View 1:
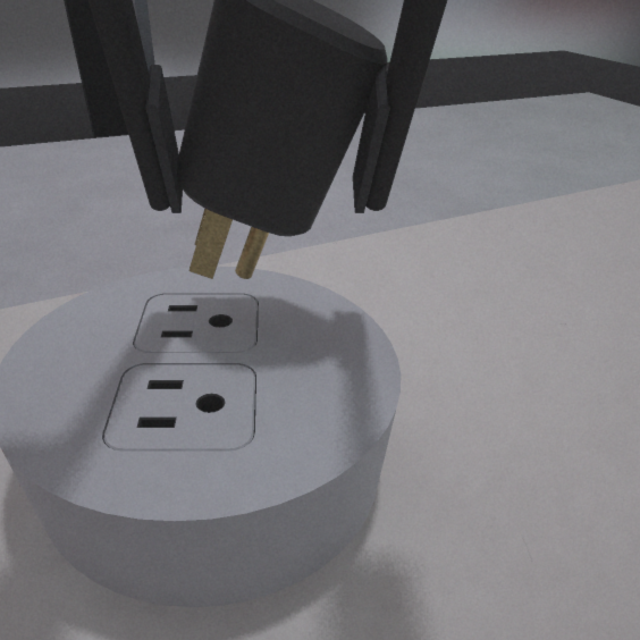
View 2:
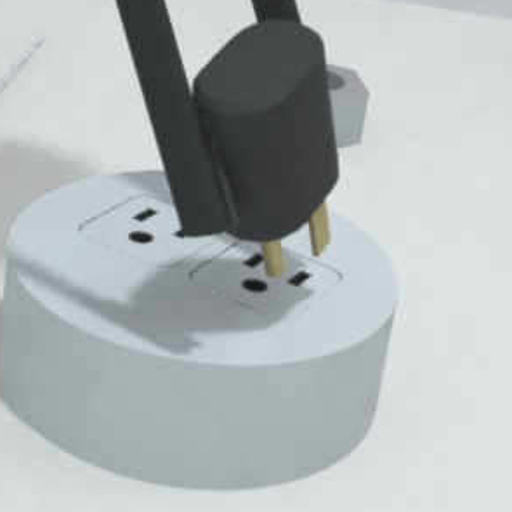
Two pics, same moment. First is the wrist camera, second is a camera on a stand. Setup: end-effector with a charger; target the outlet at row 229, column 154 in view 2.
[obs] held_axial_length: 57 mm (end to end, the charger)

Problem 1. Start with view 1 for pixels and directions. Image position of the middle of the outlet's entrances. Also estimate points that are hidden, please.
(184,402)

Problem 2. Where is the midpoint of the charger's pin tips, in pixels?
(221,267)

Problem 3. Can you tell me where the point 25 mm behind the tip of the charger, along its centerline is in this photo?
(253,176)

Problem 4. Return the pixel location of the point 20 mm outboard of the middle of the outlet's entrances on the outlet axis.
(172,325)

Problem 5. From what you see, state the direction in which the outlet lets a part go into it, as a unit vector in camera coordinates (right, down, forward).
[0.00, 0.71, 0.71]

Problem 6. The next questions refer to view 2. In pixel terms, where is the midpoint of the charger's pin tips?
(287,255)

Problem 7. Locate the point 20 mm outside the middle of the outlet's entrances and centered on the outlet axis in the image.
(162,158)

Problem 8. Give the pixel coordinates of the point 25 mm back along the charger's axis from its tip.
(275,174)

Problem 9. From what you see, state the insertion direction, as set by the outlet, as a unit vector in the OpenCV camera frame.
[-0.12, 0.94, 0.33]

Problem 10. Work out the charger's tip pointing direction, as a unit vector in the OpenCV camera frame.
[0.15, 0.82, 0.56]

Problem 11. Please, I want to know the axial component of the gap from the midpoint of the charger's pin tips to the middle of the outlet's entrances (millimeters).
11.4 mm

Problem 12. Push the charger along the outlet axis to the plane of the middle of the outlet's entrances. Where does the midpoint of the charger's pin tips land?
(281,298)

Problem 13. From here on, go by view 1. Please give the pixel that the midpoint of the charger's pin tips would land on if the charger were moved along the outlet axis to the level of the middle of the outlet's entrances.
(224,305)

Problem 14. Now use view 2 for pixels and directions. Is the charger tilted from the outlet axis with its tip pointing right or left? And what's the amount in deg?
right, 14 deg

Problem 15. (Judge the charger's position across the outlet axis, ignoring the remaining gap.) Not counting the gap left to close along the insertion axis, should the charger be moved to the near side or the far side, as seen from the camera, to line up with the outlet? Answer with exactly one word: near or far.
far

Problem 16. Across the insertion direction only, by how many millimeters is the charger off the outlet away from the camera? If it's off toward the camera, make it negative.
-25.5 mm

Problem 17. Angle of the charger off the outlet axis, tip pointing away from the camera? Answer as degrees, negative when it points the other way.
16

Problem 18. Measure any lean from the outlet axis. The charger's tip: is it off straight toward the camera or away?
Away, by 16°.

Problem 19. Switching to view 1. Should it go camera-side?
Yes.

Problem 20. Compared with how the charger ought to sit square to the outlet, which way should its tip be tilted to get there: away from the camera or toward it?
Toward it

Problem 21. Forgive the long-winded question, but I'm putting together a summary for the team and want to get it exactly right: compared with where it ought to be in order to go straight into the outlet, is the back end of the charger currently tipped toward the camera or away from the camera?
Toward
